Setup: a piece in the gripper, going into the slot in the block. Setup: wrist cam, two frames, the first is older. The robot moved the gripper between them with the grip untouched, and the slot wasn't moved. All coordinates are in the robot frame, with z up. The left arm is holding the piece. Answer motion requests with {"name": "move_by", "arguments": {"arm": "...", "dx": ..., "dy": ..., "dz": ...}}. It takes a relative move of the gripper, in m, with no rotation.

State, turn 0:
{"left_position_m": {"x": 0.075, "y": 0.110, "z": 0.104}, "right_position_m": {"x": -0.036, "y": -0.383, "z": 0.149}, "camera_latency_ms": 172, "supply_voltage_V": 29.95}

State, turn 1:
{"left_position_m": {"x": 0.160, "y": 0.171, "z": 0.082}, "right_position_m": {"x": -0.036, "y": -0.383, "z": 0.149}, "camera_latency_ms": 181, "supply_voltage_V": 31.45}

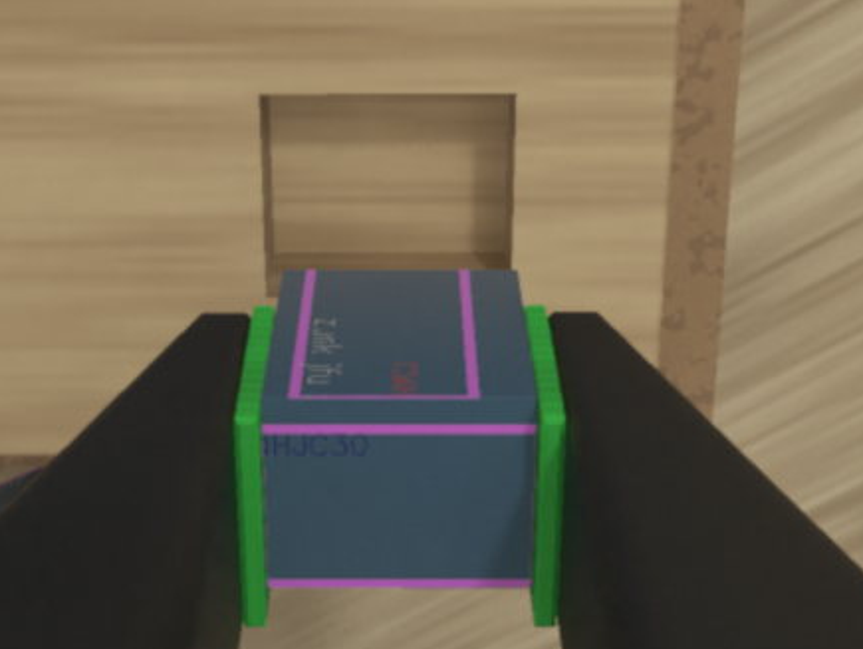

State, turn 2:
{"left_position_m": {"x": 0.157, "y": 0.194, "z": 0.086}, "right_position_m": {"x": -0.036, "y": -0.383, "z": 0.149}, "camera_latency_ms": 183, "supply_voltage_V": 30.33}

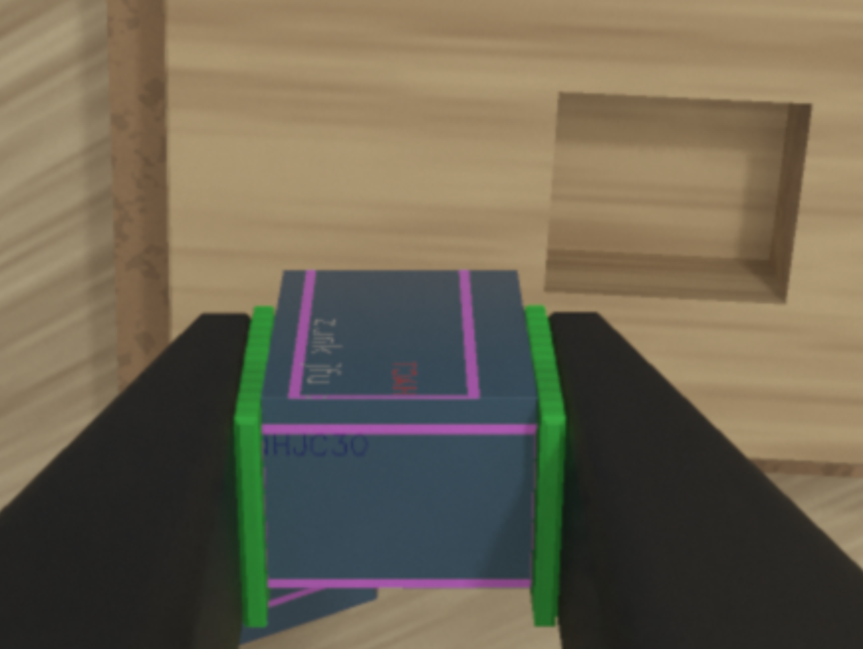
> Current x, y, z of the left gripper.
{"x": 0.157, "y": 0.194, "z": 0.086}
